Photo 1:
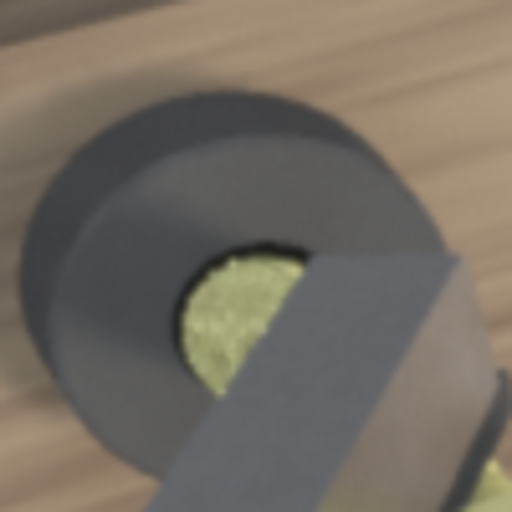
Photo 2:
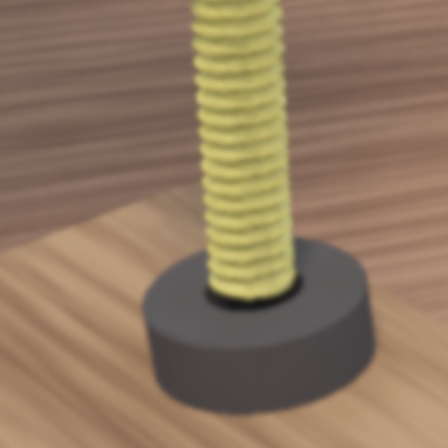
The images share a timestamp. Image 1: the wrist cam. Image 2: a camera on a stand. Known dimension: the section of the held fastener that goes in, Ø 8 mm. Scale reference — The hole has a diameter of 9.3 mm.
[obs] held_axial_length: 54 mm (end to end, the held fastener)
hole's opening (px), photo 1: [262, 321]
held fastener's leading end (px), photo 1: [258, 326]
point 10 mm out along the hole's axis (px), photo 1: [315, 394]
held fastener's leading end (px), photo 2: [252, 281]
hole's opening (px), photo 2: [254, 287]
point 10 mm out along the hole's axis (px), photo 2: [238, 190]
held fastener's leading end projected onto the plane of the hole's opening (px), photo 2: [252, 286]
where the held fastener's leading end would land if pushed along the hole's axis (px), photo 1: [255, 322]
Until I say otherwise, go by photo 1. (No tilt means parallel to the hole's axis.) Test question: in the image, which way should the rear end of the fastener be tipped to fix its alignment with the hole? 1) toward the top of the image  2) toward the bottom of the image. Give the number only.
2
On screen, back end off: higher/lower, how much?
Higher, 6°
